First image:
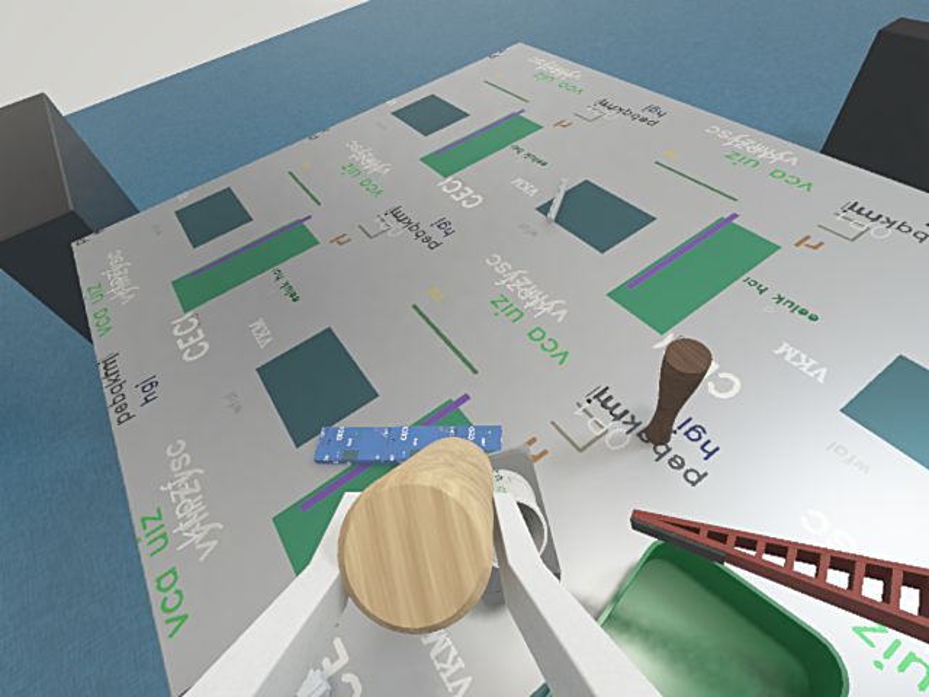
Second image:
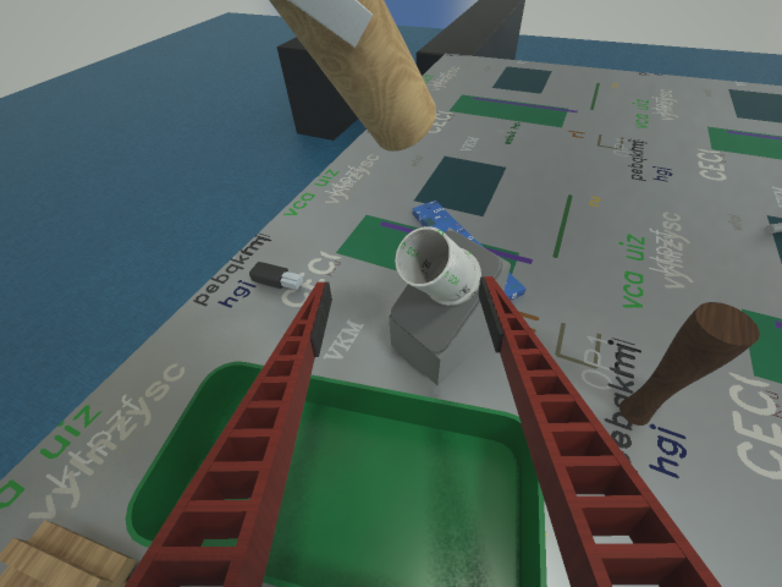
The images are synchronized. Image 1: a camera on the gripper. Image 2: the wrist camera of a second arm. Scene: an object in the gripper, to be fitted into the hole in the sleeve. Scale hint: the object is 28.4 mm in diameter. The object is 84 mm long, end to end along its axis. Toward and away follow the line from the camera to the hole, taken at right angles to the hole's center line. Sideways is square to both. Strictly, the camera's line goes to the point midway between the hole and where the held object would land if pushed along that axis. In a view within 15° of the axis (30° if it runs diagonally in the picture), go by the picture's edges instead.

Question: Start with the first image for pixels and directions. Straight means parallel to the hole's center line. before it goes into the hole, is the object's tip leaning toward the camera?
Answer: no

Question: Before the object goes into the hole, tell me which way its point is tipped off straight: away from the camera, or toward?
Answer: Away

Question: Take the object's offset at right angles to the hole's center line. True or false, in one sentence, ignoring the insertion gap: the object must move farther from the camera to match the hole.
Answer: True, it must move farther from the camera.

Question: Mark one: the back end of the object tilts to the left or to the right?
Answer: left

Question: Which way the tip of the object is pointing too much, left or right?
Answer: It points too much to the right.

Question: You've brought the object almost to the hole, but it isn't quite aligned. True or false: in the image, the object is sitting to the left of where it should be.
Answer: True
